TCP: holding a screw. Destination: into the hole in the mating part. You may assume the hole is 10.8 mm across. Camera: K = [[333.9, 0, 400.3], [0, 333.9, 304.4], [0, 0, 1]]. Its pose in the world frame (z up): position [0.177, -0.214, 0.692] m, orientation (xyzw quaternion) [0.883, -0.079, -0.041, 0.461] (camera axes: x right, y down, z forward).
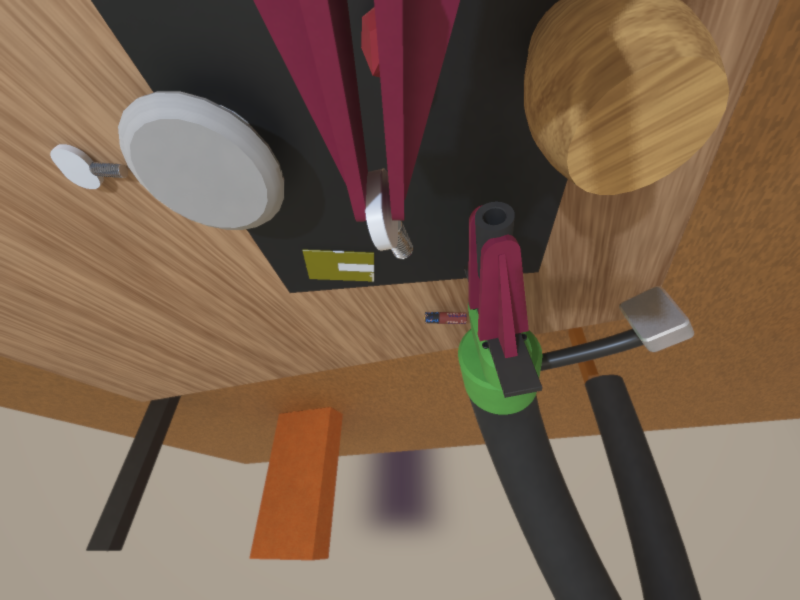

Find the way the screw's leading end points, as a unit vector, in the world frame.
[0.09, -0.97, -0.21]
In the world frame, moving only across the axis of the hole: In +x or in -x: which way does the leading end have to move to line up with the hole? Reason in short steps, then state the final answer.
Move right ≈ 45.0 mm, along [1.00, 0.05, -0.02]
Move away from the camera ≈ 12.8 mm, along [-0.03, 0.09, -1.00]
x: 45.0 × 1.0 + 12.8 × -0.03 = 44.6 mm
Answer: +x
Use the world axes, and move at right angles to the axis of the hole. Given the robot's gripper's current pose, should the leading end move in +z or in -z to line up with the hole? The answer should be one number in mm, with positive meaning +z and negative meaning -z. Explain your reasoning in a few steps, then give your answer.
Move right ≈ 45.0 mm, along [1.00, 0.05, -0.02]
Move away from the camera ≈ 12.8 mm, along [-0.03, 0.09, -1.00]
z: 45.0 × -0.02 + 12.8 × -1.0 = -13.7 mm
Answer: -13.7
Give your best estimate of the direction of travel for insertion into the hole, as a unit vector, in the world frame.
[0.05, -0.99, -0.09]
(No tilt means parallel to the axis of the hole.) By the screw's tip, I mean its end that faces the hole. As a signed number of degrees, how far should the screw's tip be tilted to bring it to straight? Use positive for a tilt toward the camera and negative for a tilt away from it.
+7°
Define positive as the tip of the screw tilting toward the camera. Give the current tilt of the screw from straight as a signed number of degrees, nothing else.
-7
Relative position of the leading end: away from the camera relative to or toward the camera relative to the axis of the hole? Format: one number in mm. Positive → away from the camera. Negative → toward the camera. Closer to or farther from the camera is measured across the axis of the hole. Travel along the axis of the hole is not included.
-12.8
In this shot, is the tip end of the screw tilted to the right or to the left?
It's tilted to the right.
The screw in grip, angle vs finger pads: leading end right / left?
Right
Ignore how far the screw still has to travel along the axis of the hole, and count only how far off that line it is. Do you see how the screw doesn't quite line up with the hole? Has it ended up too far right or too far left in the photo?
It's ended up too far left.
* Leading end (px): (403, 250)
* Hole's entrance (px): (494, 215)
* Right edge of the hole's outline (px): (505, 213)
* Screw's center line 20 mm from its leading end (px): (391, 226)
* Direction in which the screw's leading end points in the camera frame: [0.27, 0.37, 0.89]
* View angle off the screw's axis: 35°
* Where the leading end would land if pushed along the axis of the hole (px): (404, 253)
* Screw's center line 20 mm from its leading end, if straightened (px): (393, 221)
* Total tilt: 7°
